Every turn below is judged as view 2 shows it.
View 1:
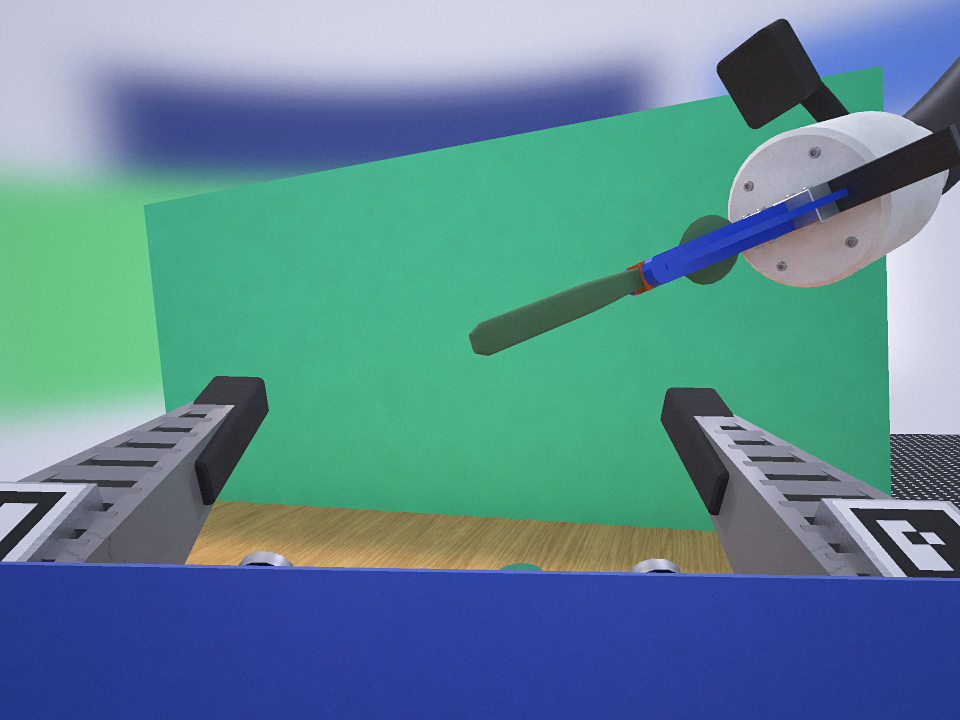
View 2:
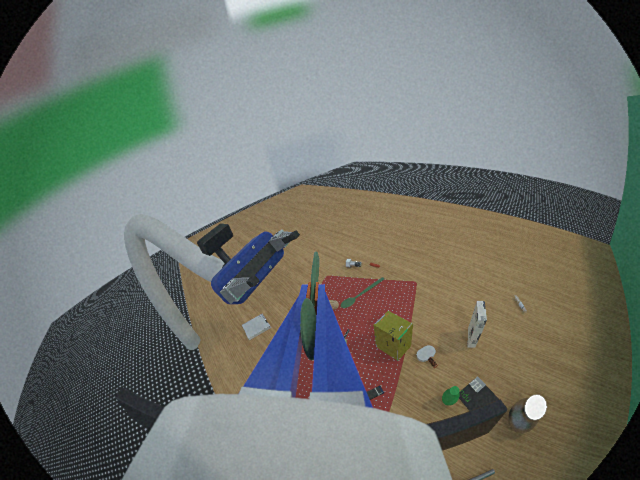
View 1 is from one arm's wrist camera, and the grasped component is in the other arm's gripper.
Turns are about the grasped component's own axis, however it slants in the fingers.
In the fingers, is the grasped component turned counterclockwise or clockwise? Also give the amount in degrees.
13° counterclockwise
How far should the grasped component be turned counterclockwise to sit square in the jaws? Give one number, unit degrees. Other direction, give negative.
-13
